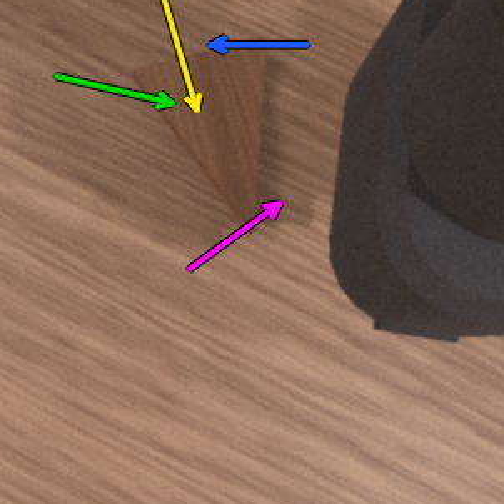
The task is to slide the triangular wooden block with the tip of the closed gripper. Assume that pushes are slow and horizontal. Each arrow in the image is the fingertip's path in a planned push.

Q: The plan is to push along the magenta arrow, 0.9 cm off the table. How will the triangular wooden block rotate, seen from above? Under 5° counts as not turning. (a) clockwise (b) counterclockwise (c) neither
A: b
